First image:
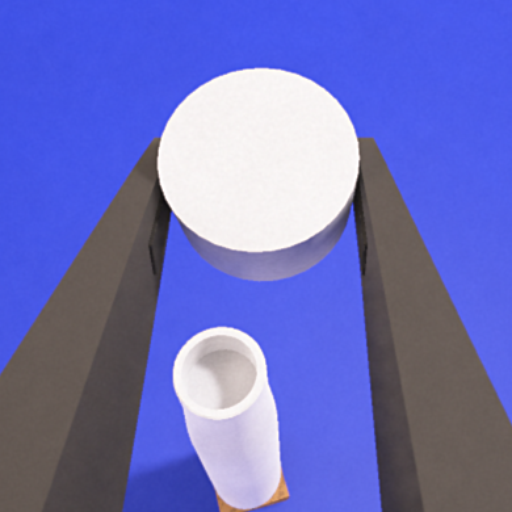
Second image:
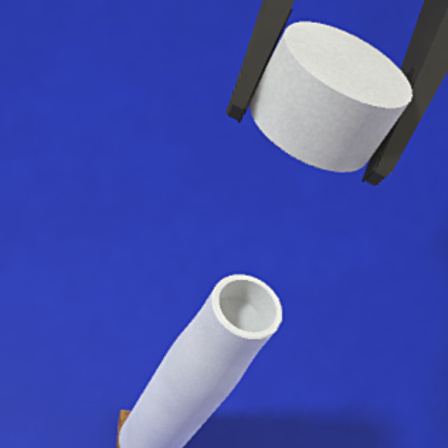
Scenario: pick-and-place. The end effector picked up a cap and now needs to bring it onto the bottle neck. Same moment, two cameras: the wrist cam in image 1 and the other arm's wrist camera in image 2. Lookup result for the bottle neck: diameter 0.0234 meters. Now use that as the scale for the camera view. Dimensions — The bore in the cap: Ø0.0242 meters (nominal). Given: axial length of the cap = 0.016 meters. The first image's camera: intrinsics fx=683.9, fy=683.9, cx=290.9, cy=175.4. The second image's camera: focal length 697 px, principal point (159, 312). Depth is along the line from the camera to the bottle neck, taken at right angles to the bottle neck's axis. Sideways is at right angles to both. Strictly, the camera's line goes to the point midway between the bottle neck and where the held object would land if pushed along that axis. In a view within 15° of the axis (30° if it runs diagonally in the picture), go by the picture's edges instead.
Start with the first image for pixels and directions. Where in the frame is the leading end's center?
(264, 196)

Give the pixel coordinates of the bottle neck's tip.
(219, 371)

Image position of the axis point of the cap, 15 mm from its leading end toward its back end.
(258, 159)

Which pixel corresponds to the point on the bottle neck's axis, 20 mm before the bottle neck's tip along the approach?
(211, 342)

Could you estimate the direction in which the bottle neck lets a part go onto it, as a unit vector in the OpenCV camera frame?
[0.00, 0.56, 0.83]

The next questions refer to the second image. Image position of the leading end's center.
(309, 128)

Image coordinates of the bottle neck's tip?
(247, 305)

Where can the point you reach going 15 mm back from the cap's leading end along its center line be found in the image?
(345, 69)

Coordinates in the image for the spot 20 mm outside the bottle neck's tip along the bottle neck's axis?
(273, 270)

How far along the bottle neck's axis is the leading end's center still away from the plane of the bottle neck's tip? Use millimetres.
74 mm

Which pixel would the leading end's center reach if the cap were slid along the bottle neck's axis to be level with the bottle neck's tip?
(203, 299)

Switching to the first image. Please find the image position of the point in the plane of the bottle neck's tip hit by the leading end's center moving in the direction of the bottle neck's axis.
(273, 351)

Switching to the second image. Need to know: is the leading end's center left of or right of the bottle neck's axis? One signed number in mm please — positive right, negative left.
-12

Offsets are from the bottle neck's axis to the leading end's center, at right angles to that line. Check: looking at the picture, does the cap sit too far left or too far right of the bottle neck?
Too far left

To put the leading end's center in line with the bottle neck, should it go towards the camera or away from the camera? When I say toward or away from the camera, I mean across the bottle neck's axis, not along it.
Away

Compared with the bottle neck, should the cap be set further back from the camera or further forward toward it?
Further back

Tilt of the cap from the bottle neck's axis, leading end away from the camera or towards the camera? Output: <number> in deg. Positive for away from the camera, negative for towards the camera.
-11

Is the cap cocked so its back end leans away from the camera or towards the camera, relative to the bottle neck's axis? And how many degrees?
Away, 11°
